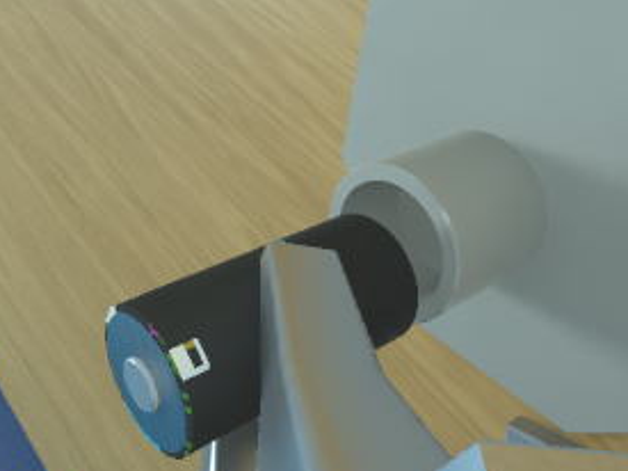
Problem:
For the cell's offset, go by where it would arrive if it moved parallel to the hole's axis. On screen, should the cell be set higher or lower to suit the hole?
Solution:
higher
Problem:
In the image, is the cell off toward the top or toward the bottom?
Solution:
Bottom
